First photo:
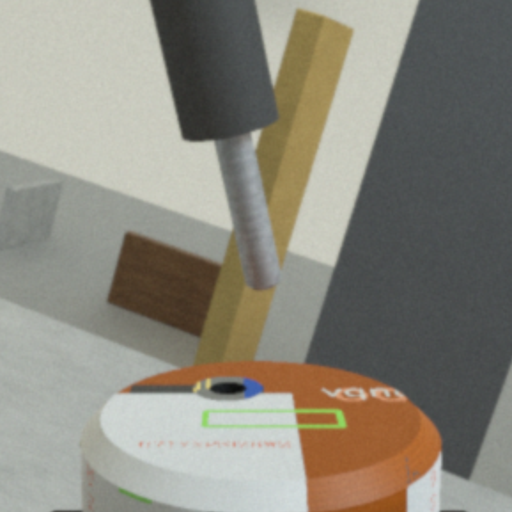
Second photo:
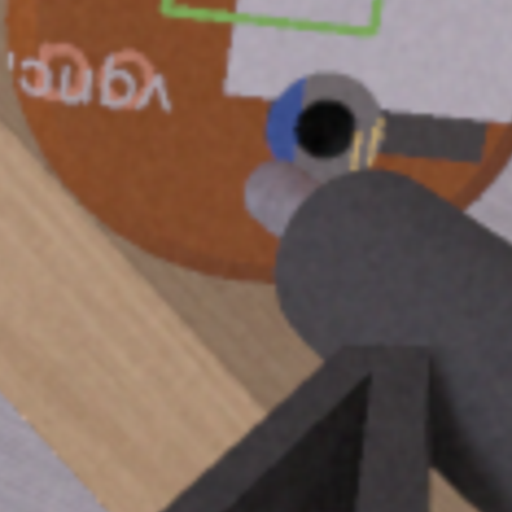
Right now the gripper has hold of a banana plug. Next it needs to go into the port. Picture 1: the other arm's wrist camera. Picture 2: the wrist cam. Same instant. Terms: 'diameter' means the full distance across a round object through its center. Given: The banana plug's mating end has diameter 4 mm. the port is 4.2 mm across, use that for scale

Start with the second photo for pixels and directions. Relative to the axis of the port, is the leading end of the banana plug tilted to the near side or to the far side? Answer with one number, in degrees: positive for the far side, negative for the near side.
3
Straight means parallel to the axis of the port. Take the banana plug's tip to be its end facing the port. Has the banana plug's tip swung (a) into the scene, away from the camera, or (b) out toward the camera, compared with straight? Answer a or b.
a
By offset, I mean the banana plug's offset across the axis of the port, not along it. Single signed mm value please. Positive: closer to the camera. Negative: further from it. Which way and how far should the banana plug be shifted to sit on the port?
-0.8
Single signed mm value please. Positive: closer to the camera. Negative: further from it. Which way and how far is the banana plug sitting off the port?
0.8
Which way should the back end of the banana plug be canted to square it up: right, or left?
It should be canted left.
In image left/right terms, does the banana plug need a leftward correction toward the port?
No
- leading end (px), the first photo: (264, 285)
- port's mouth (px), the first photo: (227, 388)
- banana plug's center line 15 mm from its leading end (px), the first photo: (236, 154)
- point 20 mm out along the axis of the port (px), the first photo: (227, 210)
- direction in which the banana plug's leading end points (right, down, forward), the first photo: [0.21, 0.93, 0.29]
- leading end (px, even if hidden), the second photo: (273, 189)
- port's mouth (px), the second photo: (325, 128)
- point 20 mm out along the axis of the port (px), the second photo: (352, 236)
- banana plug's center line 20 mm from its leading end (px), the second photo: (378, 274)
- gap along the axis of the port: 11.7 mm
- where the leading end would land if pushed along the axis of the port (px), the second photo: (264, 130)
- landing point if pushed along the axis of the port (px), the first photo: (264, 386)
